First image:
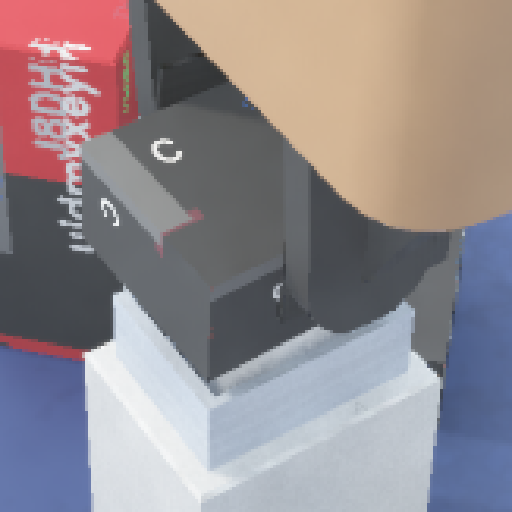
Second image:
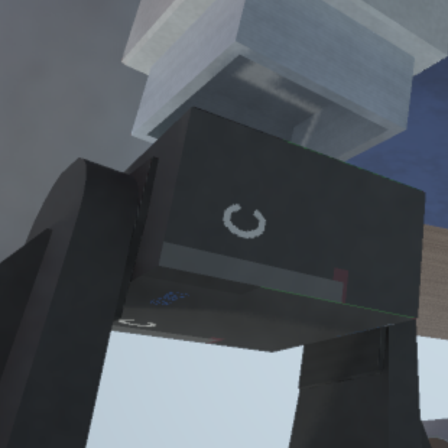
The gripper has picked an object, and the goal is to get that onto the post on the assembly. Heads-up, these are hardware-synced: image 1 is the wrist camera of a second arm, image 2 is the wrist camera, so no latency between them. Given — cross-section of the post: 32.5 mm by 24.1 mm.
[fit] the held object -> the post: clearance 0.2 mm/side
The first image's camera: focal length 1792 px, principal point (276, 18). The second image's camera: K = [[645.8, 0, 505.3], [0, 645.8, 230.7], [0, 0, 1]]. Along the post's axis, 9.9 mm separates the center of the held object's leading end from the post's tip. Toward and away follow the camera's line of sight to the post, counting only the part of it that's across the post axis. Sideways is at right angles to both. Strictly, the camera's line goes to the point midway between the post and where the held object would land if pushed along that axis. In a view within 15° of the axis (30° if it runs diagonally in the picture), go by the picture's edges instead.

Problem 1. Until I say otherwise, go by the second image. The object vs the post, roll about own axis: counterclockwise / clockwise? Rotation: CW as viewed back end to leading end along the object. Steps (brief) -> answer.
Across its leading end, its midline runs from (131, 162) to (346, 225)
Matched to the post, that would run from (133, 161) to (344, 226)
So it's rolled about 2° counterclockwise
Answer: Counterclockwise
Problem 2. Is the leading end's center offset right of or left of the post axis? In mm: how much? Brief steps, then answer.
Leading end at (251, 197), post at (264, 132)
Gap along the axis ≈ 9.9 mm
Pushed straight on, it lands at (265, 133)
Its miss has a component of 0.4 px right
Scale that way ≈ 7.74 px/mm
Offset = 0.4 / 7.74 = 0.1 mm
Answer: Right, 0.1 mm
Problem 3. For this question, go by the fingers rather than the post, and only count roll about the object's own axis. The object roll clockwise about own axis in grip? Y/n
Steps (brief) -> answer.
Across its leading end, its midline runs from (131, 162) to (346, 225)
Square in the fingers, that would run from (135, 159) to (342, 227)
So it's rolled about 4° counterclockwise
Answer: No
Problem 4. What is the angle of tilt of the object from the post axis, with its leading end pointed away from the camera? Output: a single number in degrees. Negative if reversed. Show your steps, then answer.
If it were straight, the object would be seen about 68° from end-on
It's seen about 69° from end-on
Its back end leans 69 - 68 = 1° farther from the camera, so its leading end points closer to the camera
Answer: -1
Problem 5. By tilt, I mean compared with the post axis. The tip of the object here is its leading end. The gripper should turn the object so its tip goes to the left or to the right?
So the tip goes to the right.
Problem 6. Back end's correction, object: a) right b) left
b
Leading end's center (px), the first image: (264, 249)
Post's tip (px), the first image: (263, 302)
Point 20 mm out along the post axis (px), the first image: (266, 190)
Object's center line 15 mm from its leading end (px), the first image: (269, 165)
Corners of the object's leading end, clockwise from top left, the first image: (82, 238), (313, 134), (446, 260), (207, 384)
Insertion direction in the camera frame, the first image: [-0.02, 0.81, 0.59]
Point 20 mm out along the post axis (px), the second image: (235, 268)
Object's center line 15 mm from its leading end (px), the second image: (233, 307)
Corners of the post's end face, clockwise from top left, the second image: (130, 135), (235, 40), (406, 129), (284, 192)
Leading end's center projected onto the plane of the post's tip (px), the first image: (263, 303)
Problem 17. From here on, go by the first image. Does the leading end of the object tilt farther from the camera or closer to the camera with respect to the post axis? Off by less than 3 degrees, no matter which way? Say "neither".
neither
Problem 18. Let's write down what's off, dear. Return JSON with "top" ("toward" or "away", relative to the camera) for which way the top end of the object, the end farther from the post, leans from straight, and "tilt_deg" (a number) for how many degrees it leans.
{"top": "toward", "tilt_deg": 2}
